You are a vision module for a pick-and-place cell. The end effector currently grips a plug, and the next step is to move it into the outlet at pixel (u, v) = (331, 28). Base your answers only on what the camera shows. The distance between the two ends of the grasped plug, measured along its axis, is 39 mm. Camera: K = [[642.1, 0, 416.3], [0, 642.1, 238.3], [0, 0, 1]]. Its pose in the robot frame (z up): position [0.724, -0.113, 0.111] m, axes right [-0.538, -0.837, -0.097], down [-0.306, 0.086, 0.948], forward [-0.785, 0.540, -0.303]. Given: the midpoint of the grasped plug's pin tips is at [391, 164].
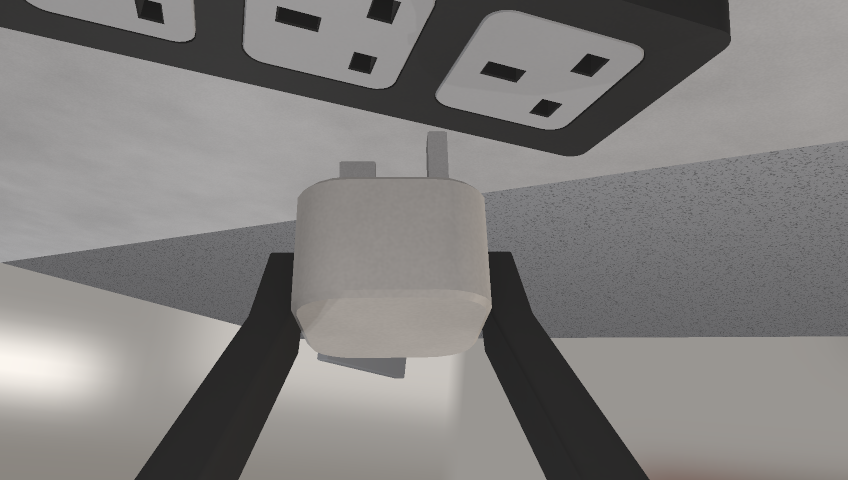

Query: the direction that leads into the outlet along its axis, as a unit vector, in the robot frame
[0.00, 0.00, -1.00]
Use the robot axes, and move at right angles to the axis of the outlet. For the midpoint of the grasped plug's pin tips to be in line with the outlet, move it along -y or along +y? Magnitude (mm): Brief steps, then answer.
Move right ≈ -17.6 mm, along [-0.66, -0.75, 0.00]
Move to the far side ≈ -7.4 mm, along [-0.75, 0.66, 0.00]
y: -17.6 × -0.75 + -7.4 × 0.66 = 8.3 mm
Answer: 8.3 mm +y
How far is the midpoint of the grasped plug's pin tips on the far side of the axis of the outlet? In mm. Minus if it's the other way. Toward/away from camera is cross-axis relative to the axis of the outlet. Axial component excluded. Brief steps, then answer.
Leading end at [391, 164], outlet at [331, 28]
Gap along the axis ≈ 27.7 mm
Pushed straight in, it lands at [403, 59]
Its miss has a component of 18.5 px to the far side
Scale that way ≈ 2.49 px/mm
Offset = 18.5 / 2.49 = 7.4 mm
Answer: 7.4
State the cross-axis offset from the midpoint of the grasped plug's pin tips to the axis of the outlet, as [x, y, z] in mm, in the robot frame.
[17.3, 8.3, 0.0]
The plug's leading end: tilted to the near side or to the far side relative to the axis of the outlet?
far side
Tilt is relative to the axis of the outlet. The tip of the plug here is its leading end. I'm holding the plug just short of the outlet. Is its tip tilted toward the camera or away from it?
Away from the camera.
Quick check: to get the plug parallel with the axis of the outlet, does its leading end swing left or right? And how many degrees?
6° right
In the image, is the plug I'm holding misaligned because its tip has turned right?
No
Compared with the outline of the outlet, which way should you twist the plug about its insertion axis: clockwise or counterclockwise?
Twist it clockwise.
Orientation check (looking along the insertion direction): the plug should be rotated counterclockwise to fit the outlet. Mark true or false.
False
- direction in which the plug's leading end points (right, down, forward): [-0.02, -0.92, 0.40]
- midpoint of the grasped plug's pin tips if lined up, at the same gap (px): [313, 138]
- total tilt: 9°
